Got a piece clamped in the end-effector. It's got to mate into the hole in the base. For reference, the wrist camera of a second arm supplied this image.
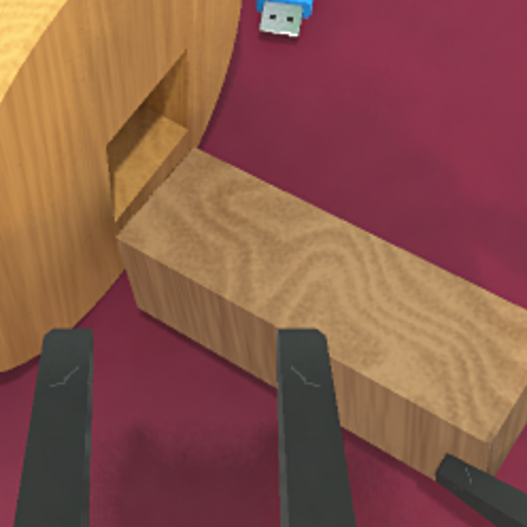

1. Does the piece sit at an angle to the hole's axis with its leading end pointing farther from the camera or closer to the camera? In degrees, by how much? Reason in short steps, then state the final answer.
If it were straight, the piece would be seen about 72° from end-on
It's seen about 64° from end-on
Its rear end leans 72 - 64 = 8° closer to the camera, so its leading end points farther from the camera
Answer: farther, 8 degrees
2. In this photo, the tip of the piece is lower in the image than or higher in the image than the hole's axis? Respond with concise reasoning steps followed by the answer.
Leading end at [161, 226], hole at [150, 137]
Gap along the axis ≈ 12.5 mm
Pushed straight in, it lands at [118, 202]
Its miss has a component of 72.4 px down in the image
Scale that way ≈ 4.12 px/mm
Offset = 72.4 / 4.12 = 17.6 mm
Answer: lower
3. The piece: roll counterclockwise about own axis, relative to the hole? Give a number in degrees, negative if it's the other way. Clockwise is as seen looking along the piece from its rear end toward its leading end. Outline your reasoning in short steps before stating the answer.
Across its leading end, its midline runs from [126, 268] to [195, 186]
Matched to the hole, that would run from [126, 268] to [195, 186]
So it's rolled about 0°
Answer: 0
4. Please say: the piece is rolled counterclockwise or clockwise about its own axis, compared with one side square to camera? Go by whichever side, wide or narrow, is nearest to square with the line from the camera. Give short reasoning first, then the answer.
Across its leading end, its midline runs from [126, 268] to [195, 186]
Square to the camera, that would run from [134, 277] to [188, 175]
So it's rolled about 26° clockwise
Answer: clockwise
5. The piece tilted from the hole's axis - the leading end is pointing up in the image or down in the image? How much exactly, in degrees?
down, 1 degree
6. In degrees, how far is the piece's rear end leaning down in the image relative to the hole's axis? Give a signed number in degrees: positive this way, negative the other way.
-1
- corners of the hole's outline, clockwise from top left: [187, 48], [188, 129], [114, 222], [105, 146]
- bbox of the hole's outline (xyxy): [105, 48, 188, 222]
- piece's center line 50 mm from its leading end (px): [339, 322]
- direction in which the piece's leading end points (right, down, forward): [-0.80, -0.40, 0.45]
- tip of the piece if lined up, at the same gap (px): [193, 160]
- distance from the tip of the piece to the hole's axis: 17.8 mm
